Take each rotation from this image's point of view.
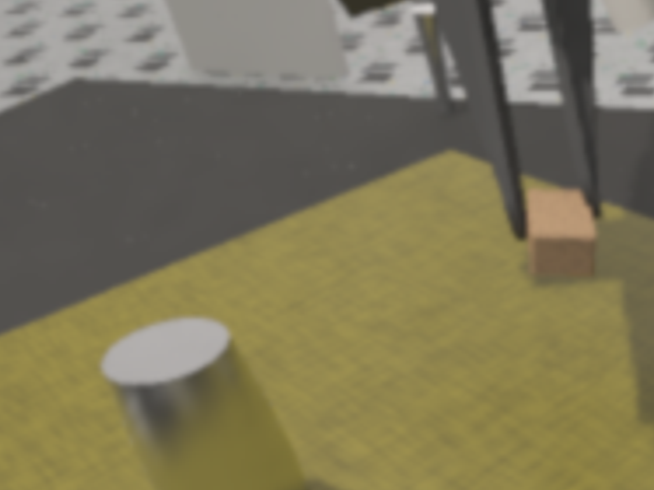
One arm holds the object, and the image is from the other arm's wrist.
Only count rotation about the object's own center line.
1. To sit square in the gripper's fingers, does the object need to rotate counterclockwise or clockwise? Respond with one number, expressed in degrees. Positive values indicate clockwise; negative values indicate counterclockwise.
-19

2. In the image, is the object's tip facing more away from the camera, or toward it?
toward

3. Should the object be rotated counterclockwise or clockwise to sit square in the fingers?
counterclockwise
